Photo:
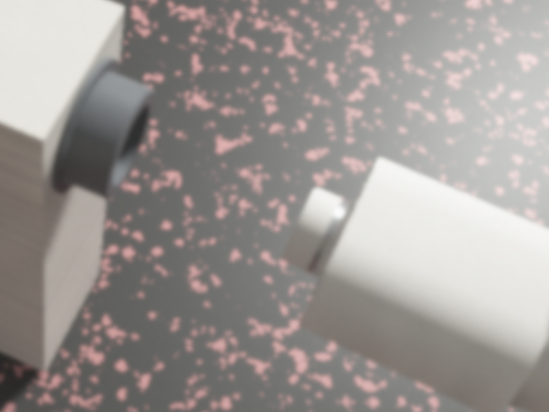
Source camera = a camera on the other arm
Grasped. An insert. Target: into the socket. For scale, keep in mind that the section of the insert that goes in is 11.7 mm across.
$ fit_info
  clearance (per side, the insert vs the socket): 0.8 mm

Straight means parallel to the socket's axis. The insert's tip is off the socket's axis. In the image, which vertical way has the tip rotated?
Up
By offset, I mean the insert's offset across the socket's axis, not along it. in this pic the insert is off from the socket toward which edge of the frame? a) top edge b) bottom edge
b
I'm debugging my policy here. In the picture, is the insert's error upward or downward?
Downward
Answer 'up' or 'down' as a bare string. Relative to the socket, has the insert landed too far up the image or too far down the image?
down
